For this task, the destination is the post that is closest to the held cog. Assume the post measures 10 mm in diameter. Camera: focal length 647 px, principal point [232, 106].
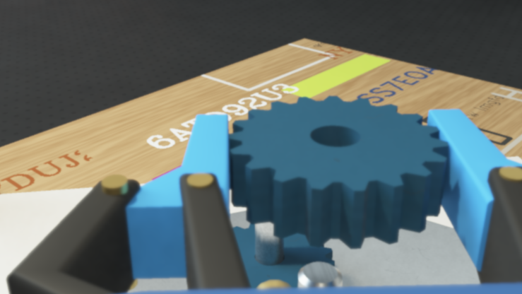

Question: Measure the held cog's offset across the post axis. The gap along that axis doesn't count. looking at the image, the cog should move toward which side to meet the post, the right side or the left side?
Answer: the left side
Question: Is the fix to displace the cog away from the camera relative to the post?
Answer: No
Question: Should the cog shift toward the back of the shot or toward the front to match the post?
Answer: Toward the front
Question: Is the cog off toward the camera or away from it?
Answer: away
